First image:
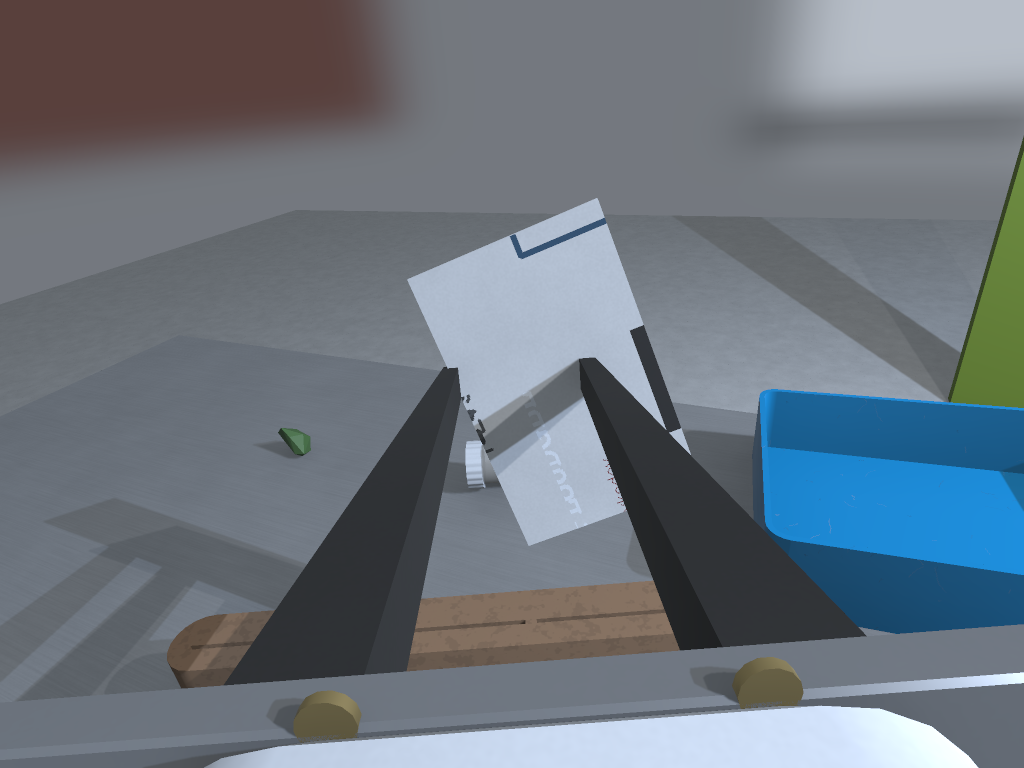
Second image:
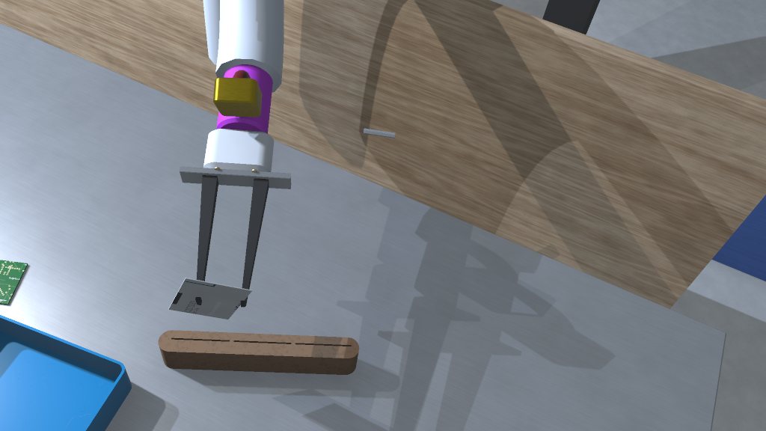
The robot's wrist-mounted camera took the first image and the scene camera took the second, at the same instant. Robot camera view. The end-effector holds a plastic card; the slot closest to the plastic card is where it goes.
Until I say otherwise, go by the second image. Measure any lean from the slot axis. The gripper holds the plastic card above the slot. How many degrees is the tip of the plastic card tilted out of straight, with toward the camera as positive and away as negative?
-17.4°
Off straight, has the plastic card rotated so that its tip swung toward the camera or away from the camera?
Away from the camera
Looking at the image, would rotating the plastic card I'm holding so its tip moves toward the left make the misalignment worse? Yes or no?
Yes
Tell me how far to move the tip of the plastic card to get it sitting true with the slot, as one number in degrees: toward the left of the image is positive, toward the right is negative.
-13.3°
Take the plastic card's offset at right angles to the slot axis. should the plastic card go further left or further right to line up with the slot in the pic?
further left
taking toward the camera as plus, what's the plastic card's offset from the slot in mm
-1.5 mm
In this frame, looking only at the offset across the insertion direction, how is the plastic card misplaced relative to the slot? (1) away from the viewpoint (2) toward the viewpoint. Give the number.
1
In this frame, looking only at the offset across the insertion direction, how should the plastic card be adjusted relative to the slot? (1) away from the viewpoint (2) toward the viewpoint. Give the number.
2
